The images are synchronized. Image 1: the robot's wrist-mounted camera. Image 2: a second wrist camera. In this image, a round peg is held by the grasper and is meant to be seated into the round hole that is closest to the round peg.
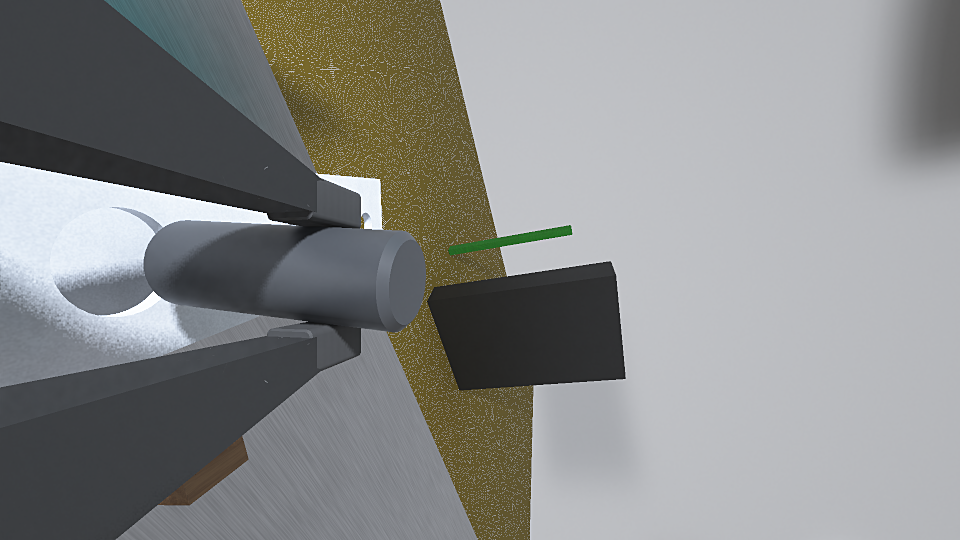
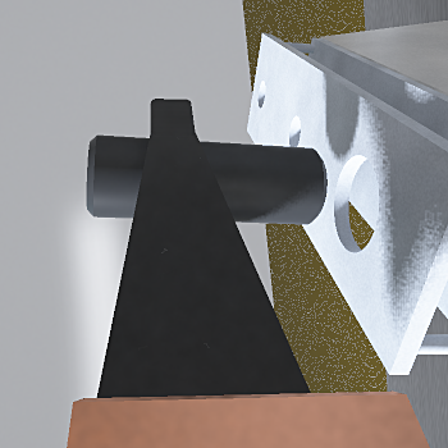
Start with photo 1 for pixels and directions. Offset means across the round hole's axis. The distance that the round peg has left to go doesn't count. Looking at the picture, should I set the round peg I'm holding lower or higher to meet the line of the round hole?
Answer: lower
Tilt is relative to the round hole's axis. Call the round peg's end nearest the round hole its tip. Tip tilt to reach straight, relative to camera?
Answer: 2.3° toward the camera.
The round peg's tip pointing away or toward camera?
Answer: away
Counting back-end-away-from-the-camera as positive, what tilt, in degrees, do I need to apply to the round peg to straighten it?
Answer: 2.3 degrees
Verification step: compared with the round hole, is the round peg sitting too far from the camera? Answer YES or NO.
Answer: YES
